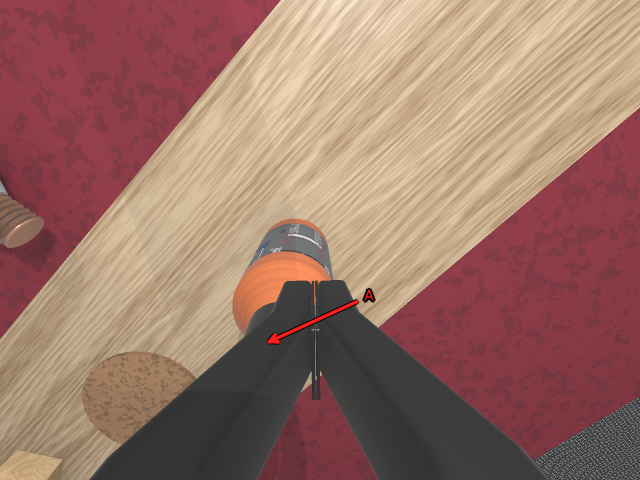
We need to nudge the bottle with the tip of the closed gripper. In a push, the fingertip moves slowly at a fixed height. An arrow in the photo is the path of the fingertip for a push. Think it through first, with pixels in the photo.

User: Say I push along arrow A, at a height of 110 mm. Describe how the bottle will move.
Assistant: Center of mass: (289, 280)
Path: (356, 301) to (269, 341)
The push is 110 mm up, and the edge of the base is 25 mm past the center of mass.
Tipping takes table friction over about 0.2, and most tables have more.
Answer: It starts to tip over.
